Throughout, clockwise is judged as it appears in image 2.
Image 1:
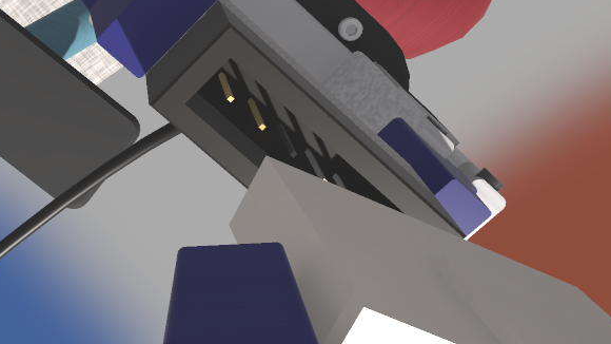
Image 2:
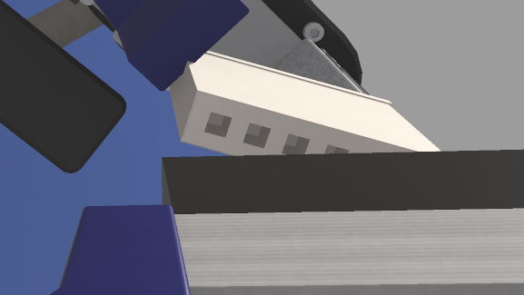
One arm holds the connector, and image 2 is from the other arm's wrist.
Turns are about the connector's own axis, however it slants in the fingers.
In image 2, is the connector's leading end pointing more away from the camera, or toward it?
toward
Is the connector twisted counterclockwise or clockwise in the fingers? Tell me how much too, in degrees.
counterclockwise, 29°
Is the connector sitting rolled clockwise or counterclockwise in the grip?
counterclockwise
